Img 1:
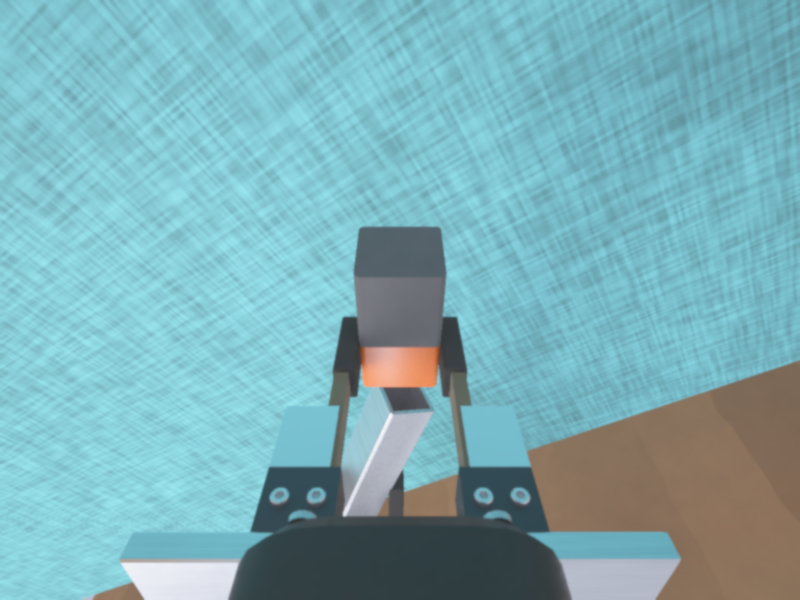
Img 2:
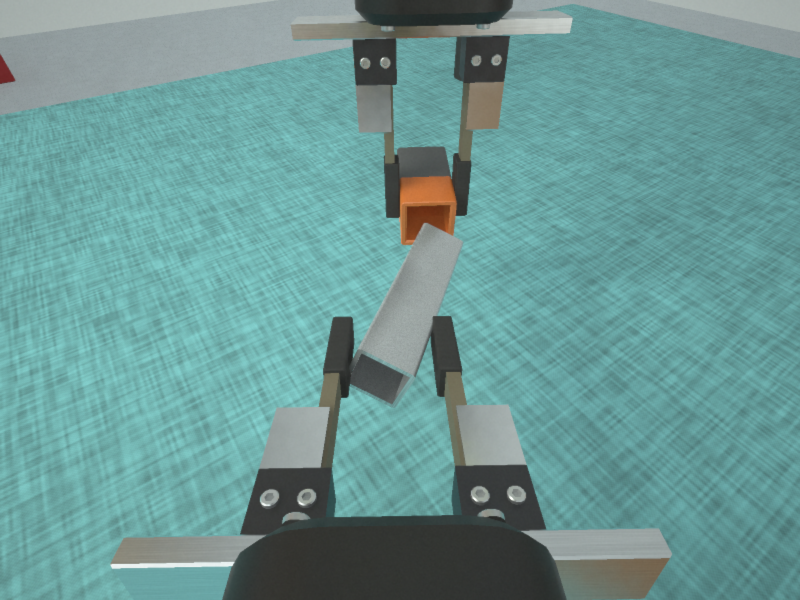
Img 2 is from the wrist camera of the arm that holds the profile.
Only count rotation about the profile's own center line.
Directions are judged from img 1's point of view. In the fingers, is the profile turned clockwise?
no
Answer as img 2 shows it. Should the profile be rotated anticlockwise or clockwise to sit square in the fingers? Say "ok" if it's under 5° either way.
anticlockwise
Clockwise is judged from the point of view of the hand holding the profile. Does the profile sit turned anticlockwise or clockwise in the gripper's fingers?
clockwise
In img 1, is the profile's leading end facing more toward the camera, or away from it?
toward
